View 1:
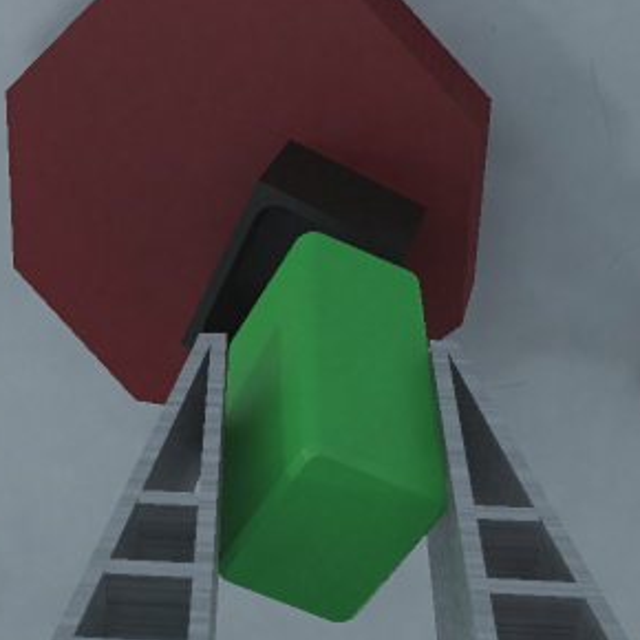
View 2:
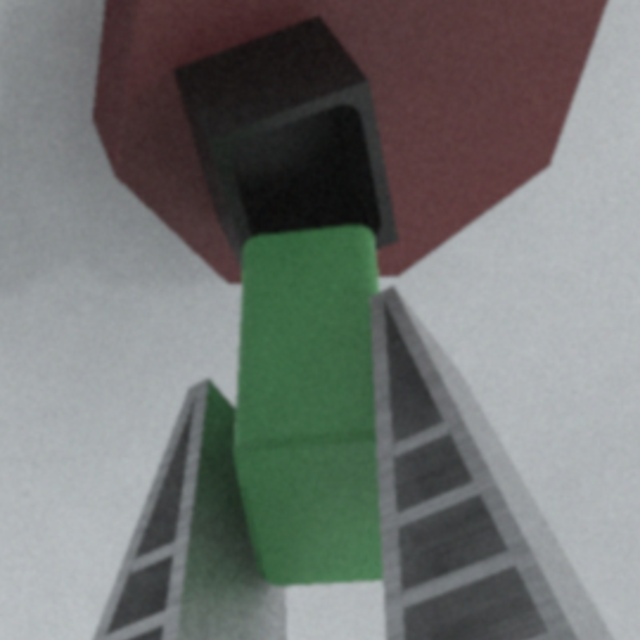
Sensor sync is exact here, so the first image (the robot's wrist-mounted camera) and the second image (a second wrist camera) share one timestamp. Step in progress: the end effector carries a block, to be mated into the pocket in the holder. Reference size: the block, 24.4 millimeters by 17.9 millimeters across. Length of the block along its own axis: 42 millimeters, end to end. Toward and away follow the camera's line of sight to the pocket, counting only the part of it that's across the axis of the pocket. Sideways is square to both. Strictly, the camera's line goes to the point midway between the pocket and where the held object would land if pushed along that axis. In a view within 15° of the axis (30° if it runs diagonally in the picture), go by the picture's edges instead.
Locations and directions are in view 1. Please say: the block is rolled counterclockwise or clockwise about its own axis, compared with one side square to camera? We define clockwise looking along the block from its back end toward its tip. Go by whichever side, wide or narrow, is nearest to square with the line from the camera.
clockwise
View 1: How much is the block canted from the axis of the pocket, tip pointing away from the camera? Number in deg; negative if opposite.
-7
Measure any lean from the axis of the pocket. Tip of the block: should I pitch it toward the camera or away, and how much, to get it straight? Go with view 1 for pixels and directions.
Away, 7°
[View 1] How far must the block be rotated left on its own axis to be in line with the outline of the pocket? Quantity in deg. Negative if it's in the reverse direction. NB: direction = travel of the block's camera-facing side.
4
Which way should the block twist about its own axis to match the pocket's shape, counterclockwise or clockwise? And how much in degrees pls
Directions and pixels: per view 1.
counterclockwise, 4°
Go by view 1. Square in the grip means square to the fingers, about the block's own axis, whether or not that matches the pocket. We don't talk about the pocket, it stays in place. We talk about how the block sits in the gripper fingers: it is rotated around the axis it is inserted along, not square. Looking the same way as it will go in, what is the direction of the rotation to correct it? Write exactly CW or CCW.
CCW
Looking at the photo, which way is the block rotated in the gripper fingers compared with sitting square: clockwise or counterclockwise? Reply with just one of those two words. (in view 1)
clockwise
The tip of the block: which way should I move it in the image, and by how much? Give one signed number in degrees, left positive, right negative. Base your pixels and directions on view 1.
-17°
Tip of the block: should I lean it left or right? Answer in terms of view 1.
Right.
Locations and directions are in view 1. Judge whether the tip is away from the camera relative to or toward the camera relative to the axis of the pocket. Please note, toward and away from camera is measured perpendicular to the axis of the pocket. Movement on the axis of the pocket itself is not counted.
toward
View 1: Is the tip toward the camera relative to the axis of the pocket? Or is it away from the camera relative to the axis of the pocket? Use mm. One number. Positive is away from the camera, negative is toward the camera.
-7.5
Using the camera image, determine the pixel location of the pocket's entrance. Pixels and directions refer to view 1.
(288, 301)
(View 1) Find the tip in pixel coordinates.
(321, 314)
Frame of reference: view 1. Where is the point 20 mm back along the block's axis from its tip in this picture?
(324, 410)
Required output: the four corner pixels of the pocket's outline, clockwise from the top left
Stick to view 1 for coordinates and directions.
(264, 197), (388, 260), (311, 400), (196, 339)
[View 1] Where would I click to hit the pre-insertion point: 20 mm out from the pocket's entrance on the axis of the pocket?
(255, 358)
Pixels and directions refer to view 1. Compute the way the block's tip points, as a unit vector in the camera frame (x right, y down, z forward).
[0.10, -0.57, 0.81]
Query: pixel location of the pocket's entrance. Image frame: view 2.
(308, 193)
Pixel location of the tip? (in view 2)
(316, 298)
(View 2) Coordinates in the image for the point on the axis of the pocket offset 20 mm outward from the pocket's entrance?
(357, 274)
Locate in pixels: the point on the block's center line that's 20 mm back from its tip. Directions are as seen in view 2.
(319, 390)
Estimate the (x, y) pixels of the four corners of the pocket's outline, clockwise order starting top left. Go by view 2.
(225, 145), (358, 97), (385, 236), (263, 281)
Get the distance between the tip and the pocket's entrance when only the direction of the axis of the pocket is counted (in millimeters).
13.7 mm
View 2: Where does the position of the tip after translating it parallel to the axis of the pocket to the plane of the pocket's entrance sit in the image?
(285, 242)
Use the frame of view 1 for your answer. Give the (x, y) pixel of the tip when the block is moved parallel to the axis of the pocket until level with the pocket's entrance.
(340, 276)
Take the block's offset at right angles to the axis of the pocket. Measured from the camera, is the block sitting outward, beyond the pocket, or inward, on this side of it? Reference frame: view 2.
Outward
